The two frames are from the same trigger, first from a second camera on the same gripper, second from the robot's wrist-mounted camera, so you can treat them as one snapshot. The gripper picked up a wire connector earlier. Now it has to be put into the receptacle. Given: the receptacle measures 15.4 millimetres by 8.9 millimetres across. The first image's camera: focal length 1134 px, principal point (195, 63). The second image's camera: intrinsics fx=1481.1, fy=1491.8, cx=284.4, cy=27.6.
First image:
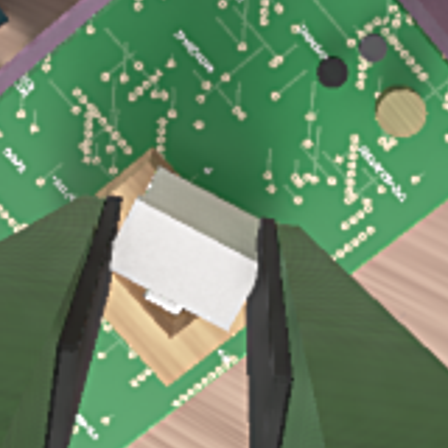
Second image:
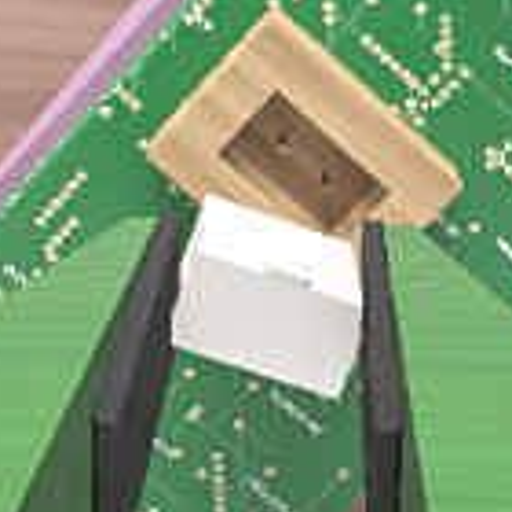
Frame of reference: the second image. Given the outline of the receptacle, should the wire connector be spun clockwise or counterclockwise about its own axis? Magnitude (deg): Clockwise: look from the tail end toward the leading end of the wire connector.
Clockwise, 22°
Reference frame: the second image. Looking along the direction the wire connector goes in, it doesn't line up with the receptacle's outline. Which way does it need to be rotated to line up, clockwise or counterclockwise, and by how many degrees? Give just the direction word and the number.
clockwise 22
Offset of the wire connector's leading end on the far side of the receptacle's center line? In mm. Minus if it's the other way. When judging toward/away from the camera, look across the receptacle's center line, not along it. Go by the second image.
+8.7
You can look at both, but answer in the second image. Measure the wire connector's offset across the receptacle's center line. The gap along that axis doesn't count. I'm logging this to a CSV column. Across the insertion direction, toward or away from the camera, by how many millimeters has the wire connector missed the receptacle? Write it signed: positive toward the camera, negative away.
-8.7
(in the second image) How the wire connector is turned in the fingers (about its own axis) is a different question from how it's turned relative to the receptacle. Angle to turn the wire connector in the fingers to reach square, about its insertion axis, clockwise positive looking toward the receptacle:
-19°
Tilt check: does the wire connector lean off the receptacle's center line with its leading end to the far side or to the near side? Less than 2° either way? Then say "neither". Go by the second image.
neither
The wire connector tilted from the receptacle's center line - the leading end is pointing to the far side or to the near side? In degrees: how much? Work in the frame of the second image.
Near side, 1°
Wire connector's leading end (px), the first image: (195, 220)
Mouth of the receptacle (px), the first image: (158, 276)
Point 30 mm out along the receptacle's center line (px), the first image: (135, 385)
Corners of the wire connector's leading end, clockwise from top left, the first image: (159, 165), (262, 220), (231, 275), (129, 221)
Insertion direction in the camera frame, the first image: [0.05, -0.20, 0.98]
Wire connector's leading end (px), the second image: (264, 257)
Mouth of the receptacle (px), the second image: (304, 173)
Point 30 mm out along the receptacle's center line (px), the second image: (304, 288)
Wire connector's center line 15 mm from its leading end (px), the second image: (267, 319)
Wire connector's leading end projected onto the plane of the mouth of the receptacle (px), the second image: (264, 255)
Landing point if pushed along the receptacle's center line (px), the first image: (196, 219)
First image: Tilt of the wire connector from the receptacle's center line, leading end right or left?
Right
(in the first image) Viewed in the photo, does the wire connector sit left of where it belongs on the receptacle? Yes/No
No
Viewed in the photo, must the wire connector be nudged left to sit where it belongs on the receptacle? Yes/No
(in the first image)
Yes
